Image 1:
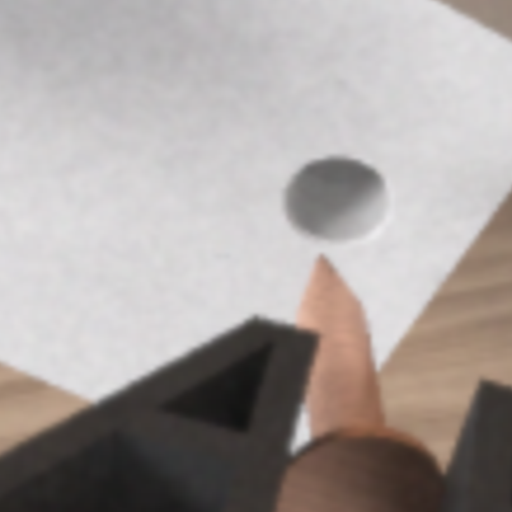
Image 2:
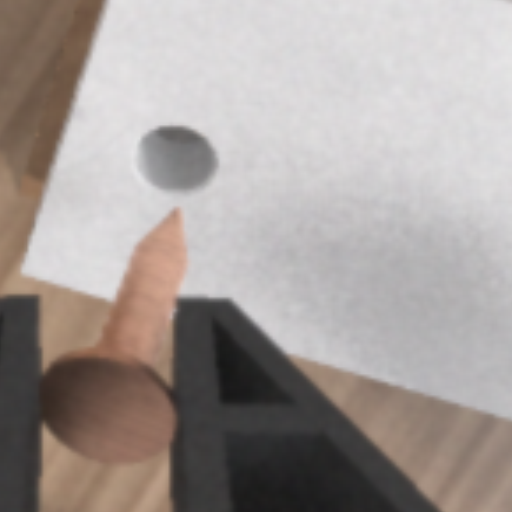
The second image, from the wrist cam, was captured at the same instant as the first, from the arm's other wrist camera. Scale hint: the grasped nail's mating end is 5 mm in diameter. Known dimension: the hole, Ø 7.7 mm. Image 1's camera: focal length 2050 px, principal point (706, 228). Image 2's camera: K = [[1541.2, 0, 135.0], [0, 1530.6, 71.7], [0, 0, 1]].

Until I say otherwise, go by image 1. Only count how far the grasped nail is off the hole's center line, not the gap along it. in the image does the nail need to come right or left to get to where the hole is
right
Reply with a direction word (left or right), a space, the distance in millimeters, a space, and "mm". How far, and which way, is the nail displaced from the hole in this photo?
left 1 mm
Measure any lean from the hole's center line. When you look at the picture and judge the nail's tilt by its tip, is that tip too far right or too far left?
The tip is too far left.
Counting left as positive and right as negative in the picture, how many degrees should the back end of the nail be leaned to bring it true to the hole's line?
7°
